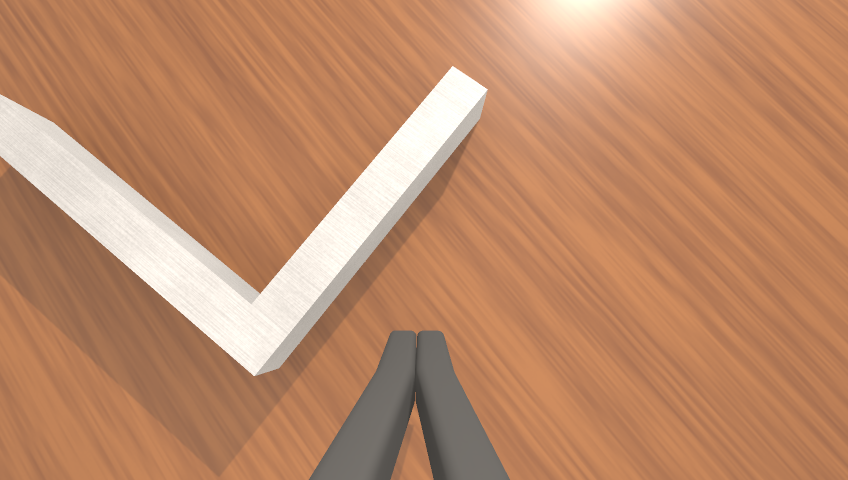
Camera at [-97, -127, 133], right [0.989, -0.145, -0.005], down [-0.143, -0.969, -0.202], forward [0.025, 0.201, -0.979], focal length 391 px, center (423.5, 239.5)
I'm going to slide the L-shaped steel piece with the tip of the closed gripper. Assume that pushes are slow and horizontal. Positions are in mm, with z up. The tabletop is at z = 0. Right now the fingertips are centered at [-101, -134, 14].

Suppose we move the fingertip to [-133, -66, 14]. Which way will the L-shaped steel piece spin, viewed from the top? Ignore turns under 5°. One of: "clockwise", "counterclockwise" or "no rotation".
counterclockwise

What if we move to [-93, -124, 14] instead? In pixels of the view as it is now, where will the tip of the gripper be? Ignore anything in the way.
[438, 309]

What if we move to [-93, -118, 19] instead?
[433, 290]

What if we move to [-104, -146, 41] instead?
[404, 413]
